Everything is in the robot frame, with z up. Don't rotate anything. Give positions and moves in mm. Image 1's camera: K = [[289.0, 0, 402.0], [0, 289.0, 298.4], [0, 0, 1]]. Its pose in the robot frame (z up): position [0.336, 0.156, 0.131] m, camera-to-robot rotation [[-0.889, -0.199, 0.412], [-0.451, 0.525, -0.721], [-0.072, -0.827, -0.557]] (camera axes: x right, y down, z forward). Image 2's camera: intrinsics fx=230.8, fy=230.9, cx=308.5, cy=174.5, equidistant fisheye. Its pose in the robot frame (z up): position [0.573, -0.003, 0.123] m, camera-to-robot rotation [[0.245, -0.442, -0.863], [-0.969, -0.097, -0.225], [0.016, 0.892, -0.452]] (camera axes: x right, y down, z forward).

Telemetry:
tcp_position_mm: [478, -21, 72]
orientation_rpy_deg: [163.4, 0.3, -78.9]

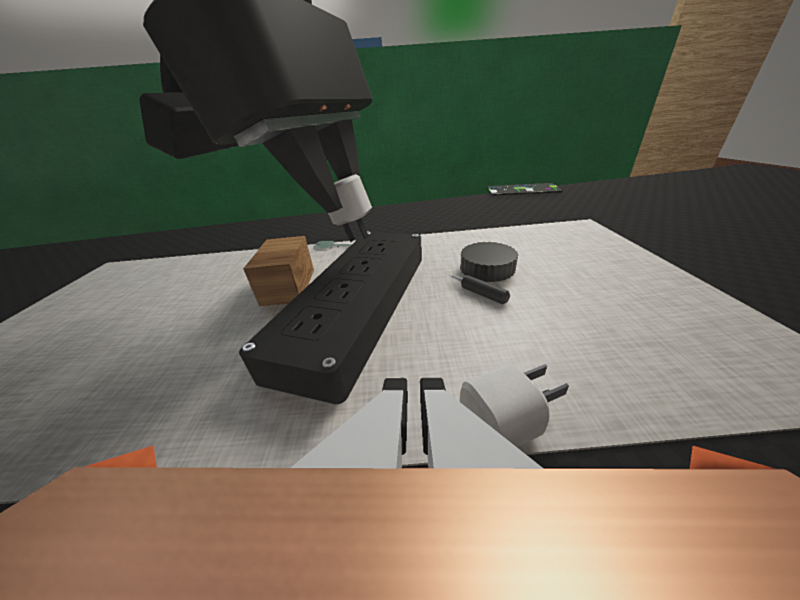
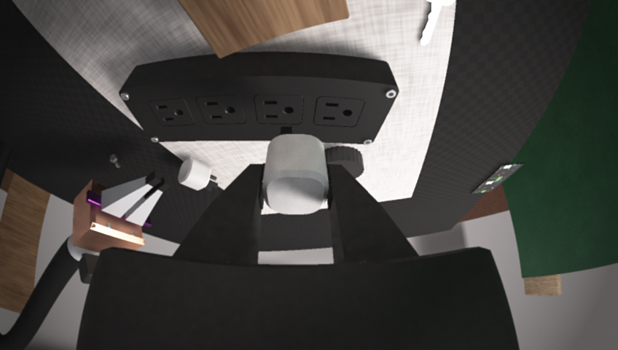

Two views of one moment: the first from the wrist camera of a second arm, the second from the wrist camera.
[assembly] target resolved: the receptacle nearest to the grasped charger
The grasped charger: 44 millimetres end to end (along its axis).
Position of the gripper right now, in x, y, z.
[478, -21, 72]
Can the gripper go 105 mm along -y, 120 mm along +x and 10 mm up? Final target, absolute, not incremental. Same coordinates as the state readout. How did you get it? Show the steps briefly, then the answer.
Now at [478, -21, 72]
Move by [120, -105, 10]
x: 478 + 120 = 598
y: -21 - 105 = -126
z: 72 + 10 = 82
=> [598, -126, 82]
